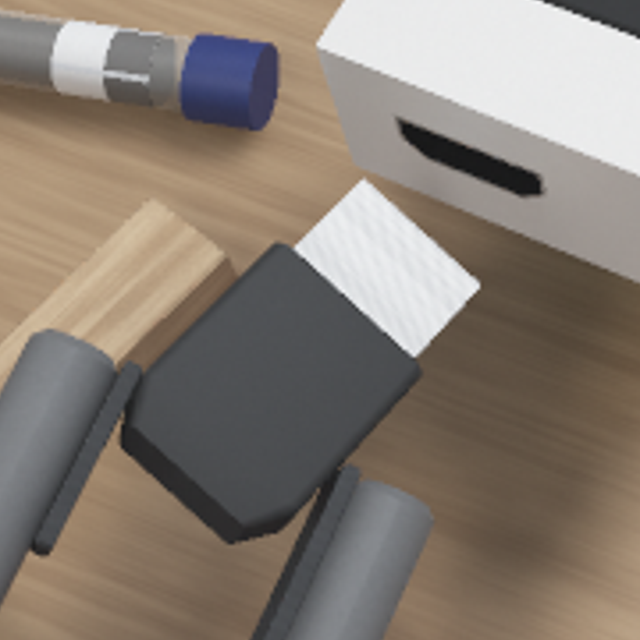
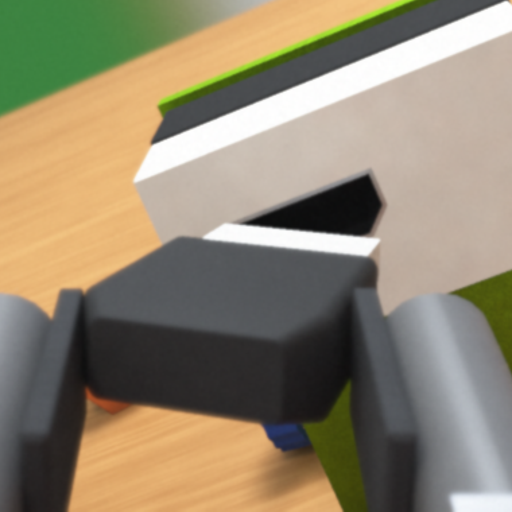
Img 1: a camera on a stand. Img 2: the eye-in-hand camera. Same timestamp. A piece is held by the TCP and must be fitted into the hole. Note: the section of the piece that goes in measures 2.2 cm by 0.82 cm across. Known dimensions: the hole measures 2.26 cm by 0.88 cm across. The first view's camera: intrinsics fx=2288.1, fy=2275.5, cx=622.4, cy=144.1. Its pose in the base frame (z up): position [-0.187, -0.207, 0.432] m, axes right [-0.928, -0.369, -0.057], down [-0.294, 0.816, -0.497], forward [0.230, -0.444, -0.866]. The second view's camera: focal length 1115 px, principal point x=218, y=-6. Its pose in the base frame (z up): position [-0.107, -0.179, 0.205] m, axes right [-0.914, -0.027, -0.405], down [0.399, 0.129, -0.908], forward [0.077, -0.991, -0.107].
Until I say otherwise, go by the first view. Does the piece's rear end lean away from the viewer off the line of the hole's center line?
no
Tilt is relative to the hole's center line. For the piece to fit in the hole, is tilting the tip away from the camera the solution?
No
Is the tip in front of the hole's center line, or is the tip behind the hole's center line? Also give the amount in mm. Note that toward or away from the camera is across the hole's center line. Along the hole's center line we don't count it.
in front, 1 mm
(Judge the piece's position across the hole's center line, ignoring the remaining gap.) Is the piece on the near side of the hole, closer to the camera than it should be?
Yes
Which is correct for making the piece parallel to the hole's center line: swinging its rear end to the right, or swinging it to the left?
right
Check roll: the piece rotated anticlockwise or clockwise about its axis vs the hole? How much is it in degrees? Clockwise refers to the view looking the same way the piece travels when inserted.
clockwise, 24°
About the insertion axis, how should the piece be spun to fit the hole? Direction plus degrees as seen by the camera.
CCW 24°
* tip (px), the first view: x=413, y=242
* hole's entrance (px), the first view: x=471, y=161
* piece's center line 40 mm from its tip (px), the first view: x=228, y=435
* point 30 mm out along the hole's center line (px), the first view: x=369, y=334
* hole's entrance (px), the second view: x=311, y=225
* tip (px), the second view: x=300, y=260
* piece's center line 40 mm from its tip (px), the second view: x=212, y=342
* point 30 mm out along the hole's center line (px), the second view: x=307, y=312
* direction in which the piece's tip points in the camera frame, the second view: [0.30, 0.02, 0.95]
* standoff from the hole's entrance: 15 mm
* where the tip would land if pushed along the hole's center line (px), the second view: x=303, y=220
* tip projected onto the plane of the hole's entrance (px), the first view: x=465, y=155
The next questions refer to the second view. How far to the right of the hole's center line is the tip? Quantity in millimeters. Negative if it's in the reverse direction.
-1
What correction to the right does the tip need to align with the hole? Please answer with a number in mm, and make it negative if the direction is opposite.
1
